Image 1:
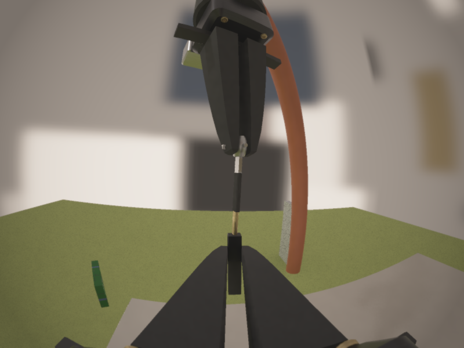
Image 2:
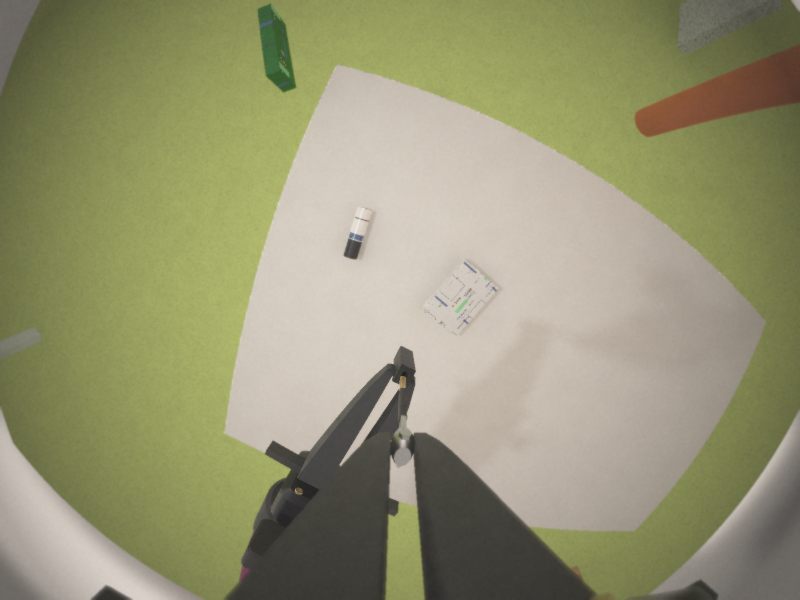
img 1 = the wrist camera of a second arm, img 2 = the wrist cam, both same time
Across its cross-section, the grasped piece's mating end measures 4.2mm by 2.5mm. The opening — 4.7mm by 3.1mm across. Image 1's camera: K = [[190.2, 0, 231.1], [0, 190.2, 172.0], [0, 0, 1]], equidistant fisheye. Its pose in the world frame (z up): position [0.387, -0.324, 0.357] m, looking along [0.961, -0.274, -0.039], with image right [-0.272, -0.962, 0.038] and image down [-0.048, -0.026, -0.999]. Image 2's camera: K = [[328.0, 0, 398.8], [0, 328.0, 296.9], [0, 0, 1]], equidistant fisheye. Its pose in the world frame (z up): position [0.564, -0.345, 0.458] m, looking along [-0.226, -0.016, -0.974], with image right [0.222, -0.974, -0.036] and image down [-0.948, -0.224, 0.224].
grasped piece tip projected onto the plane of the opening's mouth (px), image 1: (234, 234)
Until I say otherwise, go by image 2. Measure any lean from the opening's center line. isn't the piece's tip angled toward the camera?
yes
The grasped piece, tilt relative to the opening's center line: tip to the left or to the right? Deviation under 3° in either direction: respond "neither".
neither
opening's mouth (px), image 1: (234, 234)
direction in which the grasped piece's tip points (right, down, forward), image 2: [0.01, -0.21, 0.98]
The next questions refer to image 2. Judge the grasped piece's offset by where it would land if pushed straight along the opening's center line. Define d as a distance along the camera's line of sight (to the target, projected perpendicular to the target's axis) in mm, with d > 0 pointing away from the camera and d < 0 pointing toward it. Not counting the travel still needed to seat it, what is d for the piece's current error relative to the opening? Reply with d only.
1.6
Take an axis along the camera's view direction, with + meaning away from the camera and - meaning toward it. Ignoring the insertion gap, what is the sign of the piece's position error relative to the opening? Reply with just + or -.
+
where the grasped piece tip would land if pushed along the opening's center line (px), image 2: (402, 379)
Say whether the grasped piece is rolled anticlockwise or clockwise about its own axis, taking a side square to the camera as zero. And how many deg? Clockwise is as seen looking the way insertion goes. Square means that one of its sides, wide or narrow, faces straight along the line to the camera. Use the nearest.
Unclear from this view: probably between 20° clockwise and 10° anticlockwise. A closer look or another angle would help.
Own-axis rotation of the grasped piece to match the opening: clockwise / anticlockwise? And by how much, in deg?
Hard to tell from this view: probably between 31° clockwise and 2° clockwise. I'd look again from closer, or from another side.
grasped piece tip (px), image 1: (234, 234)
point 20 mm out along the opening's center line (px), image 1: (234, 202)
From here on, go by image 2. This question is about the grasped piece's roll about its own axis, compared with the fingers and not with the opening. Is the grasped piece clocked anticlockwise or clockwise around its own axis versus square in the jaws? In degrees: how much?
Unclear from this view: probably between 34° clockwise and 5° clockwise. A closer look or another angle would help.
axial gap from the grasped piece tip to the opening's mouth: 0.4 mm
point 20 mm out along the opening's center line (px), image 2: (404, 390)
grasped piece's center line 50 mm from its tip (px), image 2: (402, 441)
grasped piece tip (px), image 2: (402, 379)
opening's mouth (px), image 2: (404, 376)
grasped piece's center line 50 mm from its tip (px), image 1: (239, 151)
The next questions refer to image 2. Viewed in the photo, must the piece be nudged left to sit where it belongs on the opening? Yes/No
No
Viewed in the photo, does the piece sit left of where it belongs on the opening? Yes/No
Yes
